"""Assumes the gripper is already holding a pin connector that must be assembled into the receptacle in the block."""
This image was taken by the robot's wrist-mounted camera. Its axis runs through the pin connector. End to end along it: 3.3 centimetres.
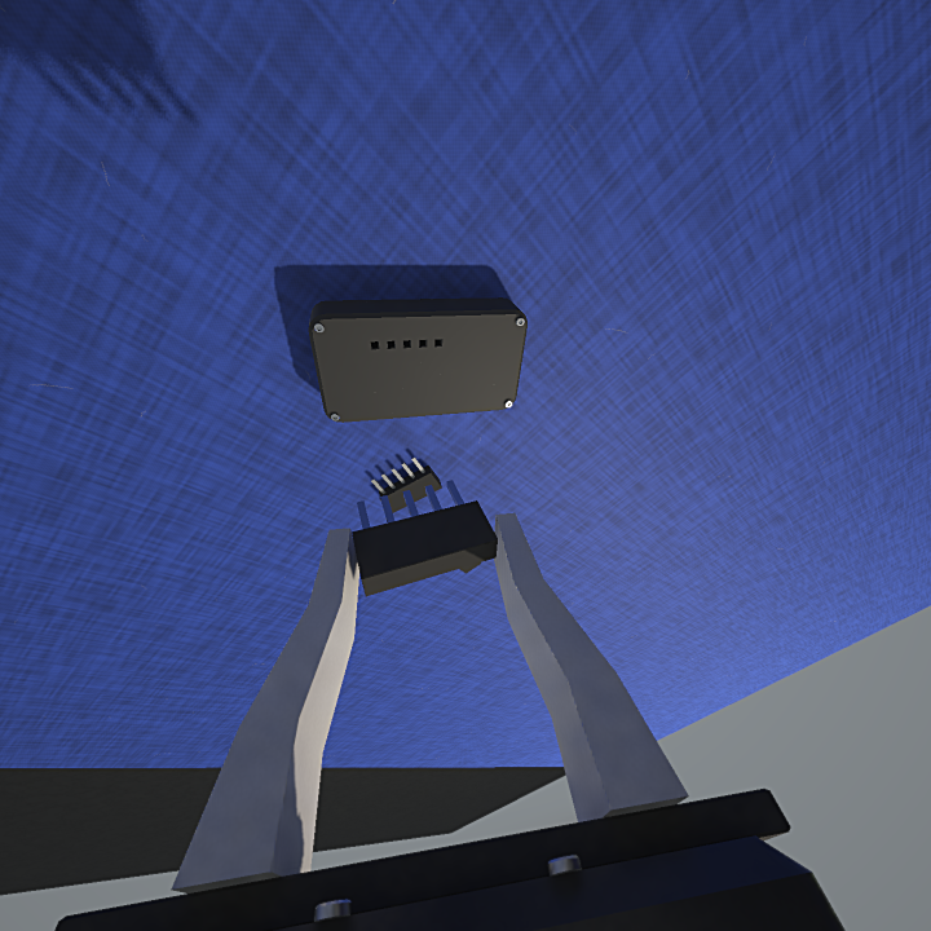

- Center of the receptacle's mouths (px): (407, 344)
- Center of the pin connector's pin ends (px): (406, 493)
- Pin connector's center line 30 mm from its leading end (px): (430, 559)
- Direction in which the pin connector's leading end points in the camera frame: [-0.34, -0.61, 0.71]
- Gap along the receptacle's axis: 91.2 mm
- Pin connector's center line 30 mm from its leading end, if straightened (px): (418, 561)
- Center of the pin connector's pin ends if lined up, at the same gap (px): (440, 453)
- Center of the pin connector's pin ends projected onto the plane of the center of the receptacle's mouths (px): (385, 374)
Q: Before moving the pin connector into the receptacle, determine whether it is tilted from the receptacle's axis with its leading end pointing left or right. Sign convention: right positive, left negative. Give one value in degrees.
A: -7
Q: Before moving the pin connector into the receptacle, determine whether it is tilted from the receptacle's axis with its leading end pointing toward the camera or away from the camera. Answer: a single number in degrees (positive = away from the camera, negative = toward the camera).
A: -1
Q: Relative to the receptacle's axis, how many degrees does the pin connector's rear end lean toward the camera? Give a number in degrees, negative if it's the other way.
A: -1
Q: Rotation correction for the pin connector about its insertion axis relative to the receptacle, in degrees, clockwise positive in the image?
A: +2
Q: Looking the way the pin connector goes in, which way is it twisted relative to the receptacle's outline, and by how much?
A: Counterclockwise, 2°
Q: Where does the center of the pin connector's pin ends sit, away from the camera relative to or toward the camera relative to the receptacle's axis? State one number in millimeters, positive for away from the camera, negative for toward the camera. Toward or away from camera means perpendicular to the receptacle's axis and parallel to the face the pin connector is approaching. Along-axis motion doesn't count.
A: 14.1
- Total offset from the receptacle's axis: 20.1 mm
